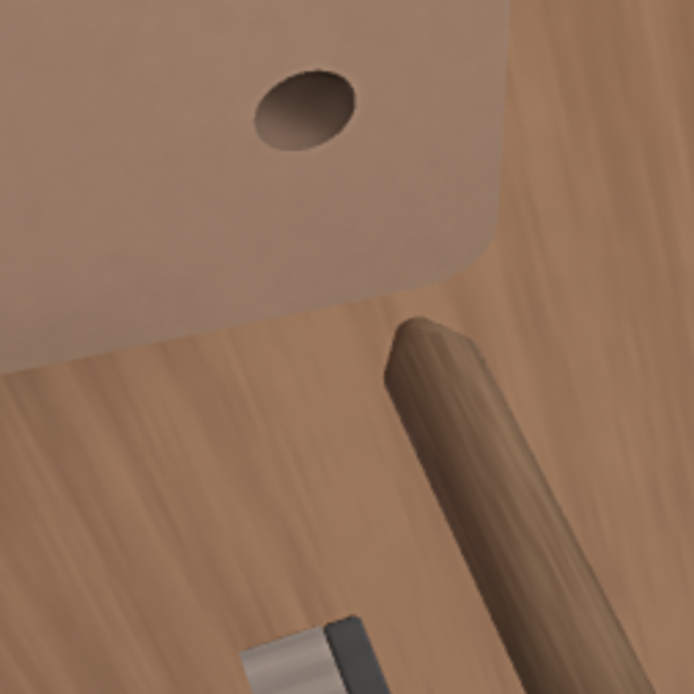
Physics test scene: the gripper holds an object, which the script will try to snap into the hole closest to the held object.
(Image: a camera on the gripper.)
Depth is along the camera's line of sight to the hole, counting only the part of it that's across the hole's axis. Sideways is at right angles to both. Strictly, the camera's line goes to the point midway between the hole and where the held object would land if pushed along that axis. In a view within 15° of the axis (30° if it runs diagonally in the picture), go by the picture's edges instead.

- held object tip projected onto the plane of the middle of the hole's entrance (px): x=309, y=116
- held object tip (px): x=413, y=329
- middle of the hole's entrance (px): x=304, y=111
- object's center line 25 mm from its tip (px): x=558, y=629
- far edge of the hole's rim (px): x=320, y=144
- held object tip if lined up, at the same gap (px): x=408, y=325
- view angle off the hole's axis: 42°
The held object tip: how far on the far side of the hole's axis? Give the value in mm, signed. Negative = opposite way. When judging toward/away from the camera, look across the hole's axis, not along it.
0.6
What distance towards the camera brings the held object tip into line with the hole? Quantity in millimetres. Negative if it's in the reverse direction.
0.6
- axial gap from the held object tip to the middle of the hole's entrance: 22.7 mm
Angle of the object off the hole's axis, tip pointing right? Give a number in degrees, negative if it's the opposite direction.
0
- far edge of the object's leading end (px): x=418, y=340
